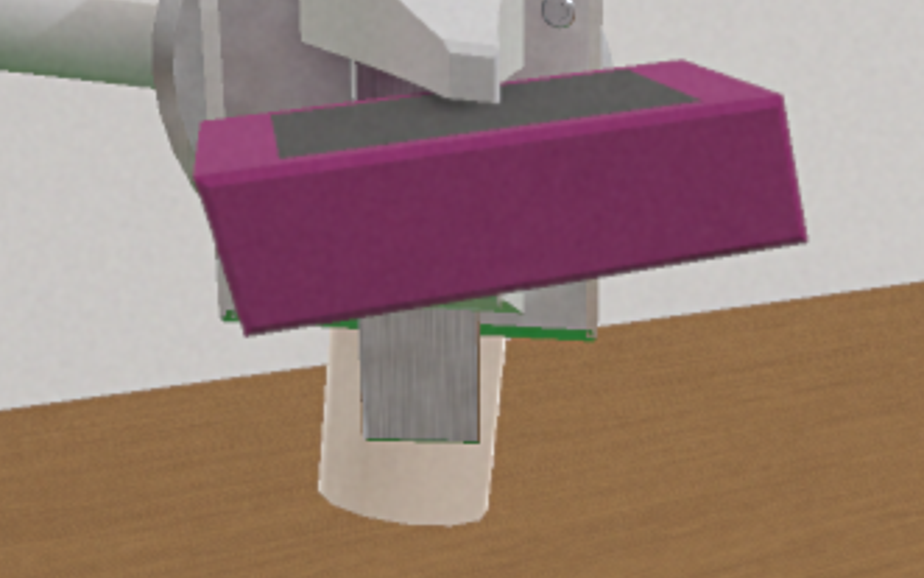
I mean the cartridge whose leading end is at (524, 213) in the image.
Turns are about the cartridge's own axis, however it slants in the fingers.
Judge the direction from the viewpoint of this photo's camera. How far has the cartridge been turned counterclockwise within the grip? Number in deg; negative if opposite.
13

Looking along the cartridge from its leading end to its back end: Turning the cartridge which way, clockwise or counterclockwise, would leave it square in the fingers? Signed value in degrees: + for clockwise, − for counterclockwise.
13
